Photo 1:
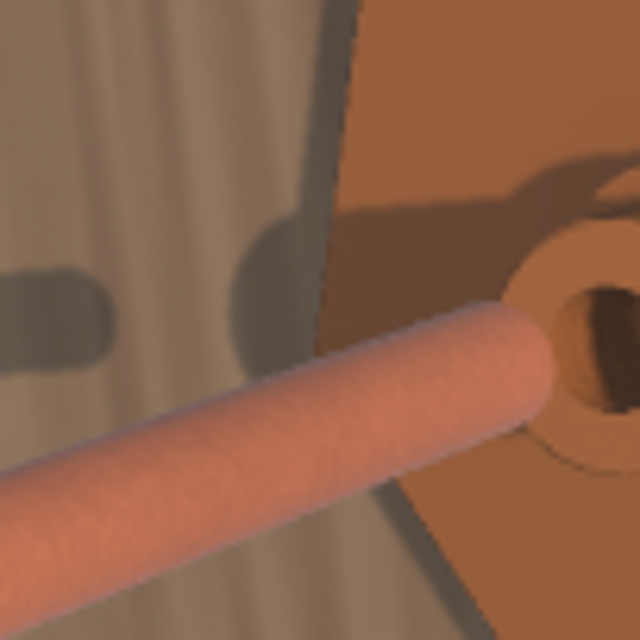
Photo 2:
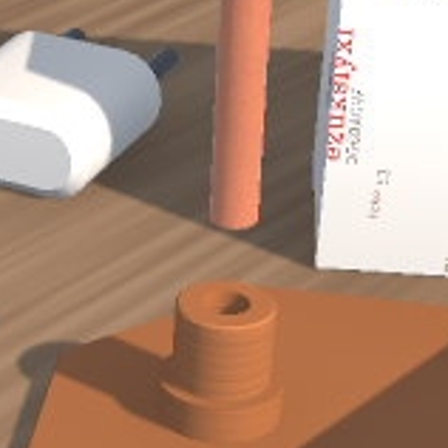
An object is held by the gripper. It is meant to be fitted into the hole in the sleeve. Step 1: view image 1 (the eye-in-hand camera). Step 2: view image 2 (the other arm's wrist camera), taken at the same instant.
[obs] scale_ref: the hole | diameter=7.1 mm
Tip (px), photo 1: [494, 365]
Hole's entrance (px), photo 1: [609, 349]
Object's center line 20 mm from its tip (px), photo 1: [306, 437]
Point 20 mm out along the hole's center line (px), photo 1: [446, 412]
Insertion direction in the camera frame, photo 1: [0.59, -0.16, 0.79]
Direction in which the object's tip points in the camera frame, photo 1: [0.60, -0.17, 0.78]
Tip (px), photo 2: [233, 218]
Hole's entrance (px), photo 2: [226, 302]
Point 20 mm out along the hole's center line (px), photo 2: [235, 175]
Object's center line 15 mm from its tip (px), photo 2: [238, 119]
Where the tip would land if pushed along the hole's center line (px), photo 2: [227, 298]
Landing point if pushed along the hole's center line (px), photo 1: [596, 327]

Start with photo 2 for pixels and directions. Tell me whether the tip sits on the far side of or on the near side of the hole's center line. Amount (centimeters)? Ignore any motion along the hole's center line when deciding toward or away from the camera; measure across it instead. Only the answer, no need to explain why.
0.1 cm to the far side

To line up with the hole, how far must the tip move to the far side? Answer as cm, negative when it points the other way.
-0.1
